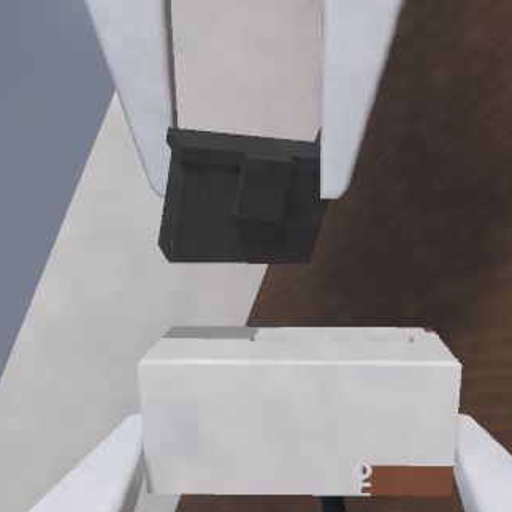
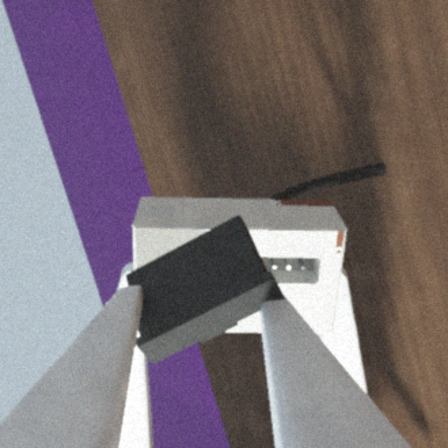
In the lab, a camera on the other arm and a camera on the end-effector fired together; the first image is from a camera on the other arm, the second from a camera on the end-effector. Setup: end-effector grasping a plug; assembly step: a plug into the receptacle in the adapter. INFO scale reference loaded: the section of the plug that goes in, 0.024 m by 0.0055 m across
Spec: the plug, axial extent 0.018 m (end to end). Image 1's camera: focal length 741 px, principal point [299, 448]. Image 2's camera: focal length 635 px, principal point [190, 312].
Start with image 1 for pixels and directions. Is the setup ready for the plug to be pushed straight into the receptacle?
Not yet. Swing the plug's rear end 14 degrees left and 22 degrees away from the camera, pivoting on its leading end. Turn it 29 degrees clockwise, as seen from its rear end. Move the plug 14.7 mm right and 8.5 mm towards the camera. Then guide it straight in.

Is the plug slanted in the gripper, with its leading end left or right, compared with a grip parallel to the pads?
left

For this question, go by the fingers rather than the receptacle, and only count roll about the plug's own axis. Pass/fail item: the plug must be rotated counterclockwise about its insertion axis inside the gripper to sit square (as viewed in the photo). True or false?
False

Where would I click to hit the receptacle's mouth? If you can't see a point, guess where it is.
[332, 338]

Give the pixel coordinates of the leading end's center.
[236, 255]

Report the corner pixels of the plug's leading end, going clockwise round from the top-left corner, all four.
[156, 244], [296, 247], [310, 265], [167, 263]

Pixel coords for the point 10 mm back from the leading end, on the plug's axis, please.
[249, 194]

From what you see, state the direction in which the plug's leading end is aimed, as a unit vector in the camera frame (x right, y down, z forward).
[-0.26, 0.72, 0.64]

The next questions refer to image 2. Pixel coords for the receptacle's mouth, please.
[260, 270]

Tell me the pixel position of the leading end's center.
[186, 253]

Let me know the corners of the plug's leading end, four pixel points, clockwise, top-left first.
[123, 274], [239, 212], [250, 231], [138, 290]

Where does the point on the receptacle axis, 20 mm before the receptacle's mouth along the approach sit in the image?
[268, 314]

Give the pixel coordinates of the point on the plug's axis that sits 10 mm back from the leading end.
[199, 291]

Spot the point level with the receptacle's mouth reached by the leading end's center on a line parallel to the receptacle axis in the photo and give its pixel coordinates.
[188, 232]

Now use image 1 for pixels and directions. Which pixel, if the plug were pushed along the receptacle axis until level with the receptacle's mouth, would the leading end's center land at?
[237, 327]

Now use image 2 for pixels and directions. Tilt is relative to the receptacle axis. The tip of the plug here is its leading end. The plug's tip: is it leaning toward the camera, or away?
toward

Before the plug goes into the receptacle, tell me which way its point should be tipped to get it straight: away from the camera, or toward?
Away

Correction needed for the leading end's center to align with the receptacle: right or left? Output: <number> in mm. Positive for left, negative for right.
-14.1
